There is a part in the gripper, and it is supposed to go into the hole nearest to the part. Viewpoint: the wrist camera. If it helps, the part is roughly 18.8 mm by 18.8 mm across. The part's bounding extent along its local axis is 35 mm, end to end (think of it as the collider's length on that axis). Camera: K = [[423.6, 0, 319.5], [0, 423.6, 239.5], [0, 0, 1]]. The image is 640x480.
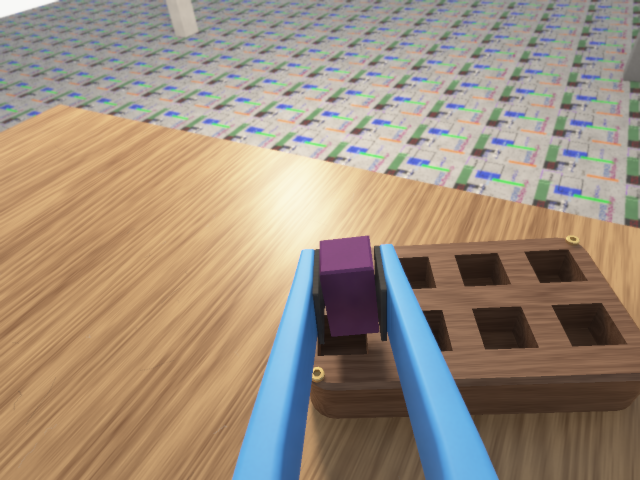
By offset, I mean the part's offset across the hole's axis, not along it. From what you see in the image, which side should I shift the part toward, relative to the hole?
The left
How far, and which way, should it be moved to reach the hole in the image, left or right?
5.4 mm left
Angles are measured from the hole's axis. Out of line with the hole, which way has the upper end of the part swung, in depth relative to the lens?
Away from the lens
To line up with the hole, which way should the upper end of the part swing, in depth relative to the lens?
Toward the lens
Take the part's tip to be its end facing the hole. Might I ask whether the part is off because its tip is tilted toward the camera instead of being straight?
Yes
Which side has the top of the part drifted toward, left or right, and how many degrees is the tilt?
Left, 4°
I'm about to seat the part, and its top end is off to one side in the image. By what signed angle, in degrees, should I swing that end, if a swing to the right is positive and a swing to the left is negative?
4°
